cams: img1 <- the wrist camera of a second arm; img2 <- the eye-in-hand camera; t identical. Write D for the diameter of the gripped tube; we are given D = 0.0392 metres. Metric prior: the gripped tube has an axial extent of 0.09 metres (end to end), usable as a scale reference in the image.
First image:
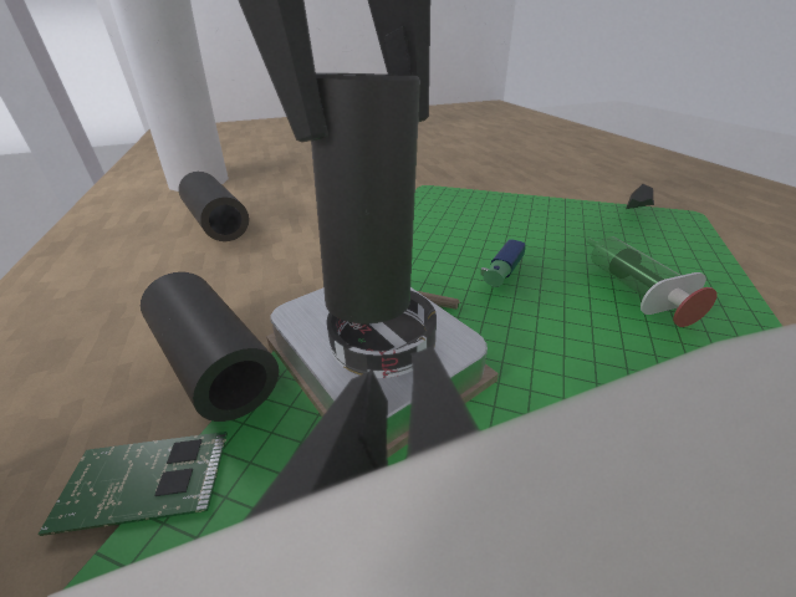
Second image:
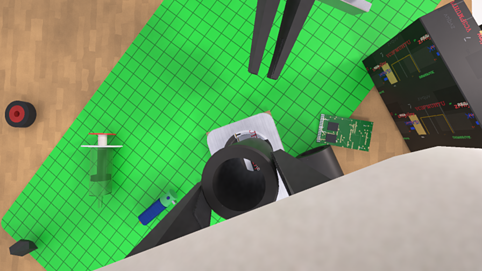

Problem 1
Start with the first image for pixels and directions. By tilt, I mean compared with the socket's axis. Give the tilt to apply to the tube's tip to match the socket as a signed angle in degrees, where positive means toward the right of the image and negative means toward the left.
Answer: +3.0°
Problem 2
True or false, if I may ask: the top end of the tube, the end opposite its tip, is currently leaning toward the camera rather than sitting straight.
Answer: False
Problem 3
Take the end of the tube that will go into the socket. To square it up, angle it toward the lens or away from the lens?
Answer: Away from the lens
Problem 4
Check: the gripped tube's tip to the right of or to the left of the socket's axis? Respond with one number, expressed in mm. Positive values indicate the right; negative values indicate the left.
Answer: -6.0
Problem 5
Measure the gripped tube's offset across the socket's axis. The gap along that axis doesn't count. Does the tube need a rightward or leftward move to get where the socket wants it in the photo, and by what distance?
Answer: Rightward, 6.0 mm
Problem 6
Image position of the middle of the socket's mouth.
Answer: [381, 316]
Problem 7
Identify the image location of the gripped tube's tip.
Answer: [367, 299]
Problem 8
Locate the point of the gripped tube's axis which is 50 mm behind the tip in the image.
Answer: [365, 191]
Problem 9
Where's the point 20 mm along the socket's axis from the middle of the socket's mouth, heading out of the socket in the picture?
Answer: [379, 281]
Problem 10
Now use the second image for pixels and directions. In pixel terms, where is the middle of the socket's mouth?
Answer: [248, 155]
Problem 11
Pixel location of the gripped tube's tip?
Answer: [253, 157]
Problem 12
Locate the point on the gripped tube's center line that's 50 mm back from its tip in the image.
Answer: [247, 167]
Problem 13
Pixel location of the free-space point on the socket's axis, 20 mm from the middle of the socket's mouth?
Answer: [247, 157]
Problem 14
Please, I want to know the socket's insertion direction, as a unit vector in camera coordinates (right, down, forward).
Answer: [0.08, 0.03, 1.00]
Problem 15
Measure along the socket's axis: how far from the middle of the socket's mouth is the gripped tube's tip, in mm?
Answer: 10.7 mm
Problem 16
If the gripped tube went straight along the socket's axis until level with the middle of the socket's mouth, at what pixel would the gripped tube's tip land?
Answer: [253, 156]
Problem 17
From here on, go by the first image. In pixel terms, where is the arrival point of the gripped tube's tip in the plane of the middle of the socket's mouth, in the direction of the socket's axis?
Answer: [369, 317]
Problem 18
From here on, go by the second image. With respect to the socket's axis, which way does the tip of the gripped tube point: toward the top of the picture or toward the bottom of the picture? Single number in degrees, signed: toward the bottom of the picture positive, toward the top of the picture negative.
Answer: -3.5
